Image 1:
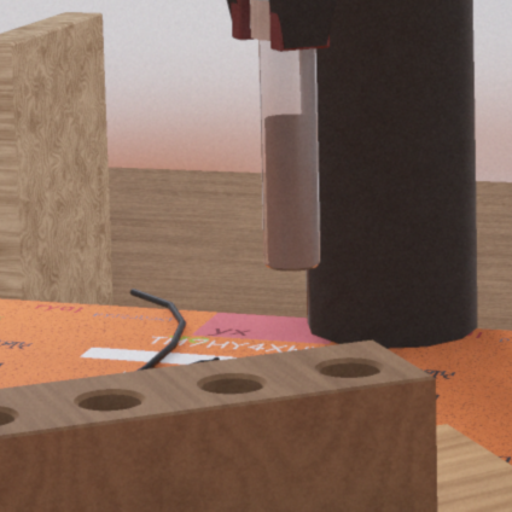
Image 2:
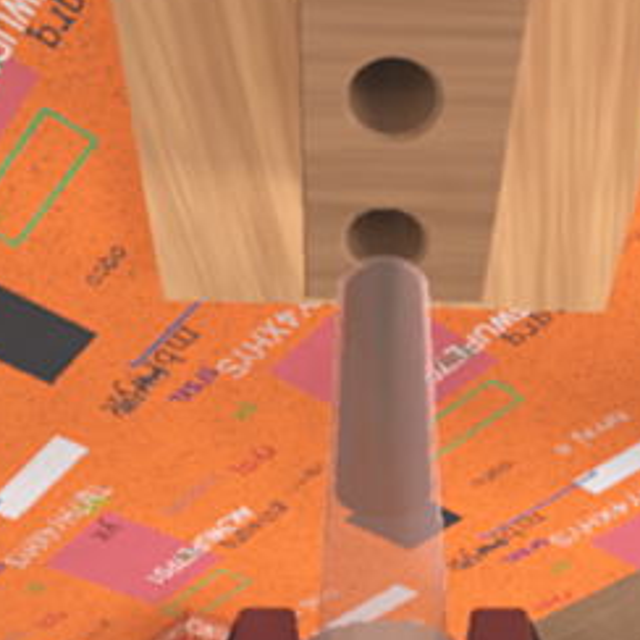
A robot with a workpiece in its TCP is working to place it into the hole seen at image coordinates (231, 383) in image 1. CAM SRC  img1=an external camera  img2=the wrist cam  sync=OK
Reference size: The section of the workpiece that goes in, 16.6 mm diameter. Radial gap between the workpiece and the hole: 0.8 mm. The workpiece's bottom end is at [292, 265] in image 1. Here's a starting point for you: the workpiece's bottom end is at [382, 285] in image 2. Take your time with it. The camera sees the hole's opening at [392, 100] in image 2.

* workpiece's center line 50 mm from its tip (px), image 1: [288, 97]
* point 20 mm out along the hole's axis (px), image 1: [230, 317]
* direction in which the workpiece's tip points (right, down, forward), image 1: [0.03, 0.99, 0.15]
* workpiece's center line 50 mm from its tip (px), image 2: [382, 528]
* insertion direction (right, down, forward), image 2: [0.00, -0.64, 0.77]
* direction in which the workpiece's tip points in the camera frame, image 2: [0.00, -0.64, 0.77]
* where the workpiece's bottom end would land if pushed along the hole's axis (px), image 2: [382, 178]
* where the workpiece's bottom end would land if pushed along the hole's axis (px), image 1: [294, 376]
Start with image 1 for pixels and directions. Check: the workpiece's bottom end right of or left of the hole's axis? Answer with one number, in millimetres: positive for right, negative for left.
+18.5
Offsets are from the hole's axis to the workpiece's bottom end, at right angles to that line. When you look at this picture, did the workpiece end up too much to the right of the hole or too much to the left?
right
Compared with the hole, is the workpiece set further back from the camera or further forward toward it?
Further back
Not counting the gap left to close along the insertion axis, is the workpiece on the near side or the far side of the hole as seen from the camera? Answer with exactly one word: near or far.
far
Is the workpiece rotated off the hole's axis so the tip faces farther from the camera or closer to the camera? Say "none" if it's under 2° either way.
none
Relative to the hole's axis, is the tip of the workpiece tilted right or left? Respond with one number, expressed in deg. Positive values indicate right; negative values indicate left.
0
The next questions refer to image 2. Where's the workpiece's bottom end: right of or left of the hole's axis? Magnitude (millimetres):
left, 2.1 mm
